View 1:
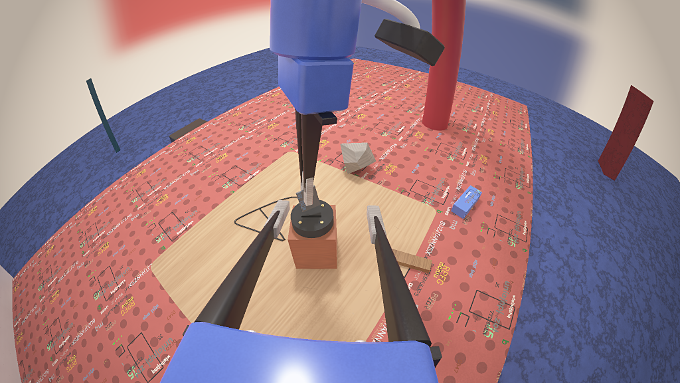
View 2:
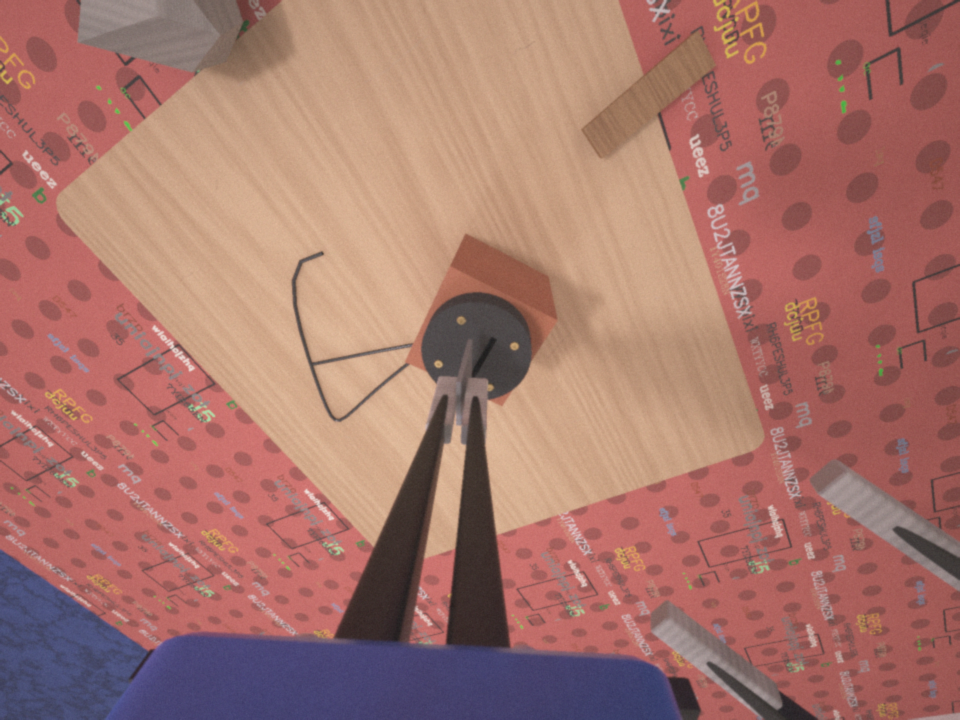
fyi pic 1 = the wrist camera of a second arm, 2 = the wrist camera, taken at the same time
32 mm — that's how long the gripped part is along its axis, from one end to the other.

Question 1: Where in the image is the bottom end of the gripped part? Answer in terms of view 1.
(311, 208)

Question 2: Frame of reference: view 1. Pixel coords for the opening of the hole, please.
(311, 216)

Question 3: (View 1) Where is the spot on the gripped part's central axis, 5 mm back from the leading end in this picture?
(310, 205)

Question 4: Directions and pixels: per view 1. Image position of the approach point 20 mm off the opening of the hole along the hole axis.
(309, 205)

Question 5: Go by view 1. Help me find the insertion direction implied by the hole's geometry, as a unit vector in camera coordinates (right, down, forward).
[0.01, 0.73, 0.68]

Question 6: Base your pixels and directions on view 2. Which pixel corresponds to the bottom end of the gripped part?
(469, 360)

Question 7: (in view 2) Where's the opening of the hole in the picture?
(482, 358)

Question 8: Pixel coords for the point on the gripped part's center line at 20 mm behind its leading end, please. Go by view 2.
(463, 386)

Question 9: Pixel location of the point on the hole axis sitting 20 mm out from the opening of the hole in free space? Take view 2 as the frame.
(479, 379)

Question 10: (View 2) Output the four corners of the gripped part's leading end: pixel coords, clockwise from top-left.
(468, 338), (472, 339), (471, 380), (467, 380)

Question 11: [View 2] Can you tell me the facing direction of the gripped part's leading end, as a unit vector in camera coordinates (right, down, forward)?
[0.12, -0.57, 0.81]

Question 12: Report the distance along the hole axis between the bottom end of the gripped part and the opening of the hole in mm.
8 mm

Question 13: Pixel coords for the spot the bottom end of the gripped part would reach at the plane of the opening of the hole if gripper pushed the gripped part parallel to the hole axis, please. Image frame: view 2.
(471, 352)

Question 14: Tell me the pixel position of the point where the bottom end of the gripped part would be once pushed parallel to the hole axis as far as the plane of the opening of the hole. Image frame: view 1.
(312, 212)

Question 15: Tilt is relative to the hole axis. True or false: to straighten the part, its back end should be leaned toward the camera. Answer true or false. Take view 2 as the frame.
true

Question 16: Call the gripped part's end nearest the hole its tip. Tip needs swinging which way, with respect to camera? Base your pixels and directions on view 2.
Away from the camera.

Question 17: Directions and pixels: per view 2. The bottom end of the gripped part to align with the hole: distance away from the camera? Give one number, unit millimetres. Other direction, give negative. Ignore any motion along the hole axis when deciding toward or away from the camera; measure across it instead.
+2

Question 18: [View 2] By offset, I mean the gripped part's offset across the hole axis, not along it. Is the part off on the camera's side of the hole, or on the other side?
the camera's side

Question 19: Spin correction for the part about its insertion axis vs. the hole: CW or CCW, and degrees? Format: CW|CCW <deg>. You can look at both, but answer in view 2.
CW 24

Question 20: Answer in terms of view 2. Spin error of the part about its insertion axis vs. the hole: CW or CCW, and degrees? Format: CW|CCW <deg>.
CCW 24

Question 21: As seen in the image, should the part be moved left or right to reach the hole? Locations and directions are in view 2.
Right

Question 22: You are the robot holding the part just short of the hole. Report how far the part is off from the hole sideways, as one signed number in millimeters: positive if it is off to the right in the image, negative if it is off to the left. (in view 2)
-6 mm
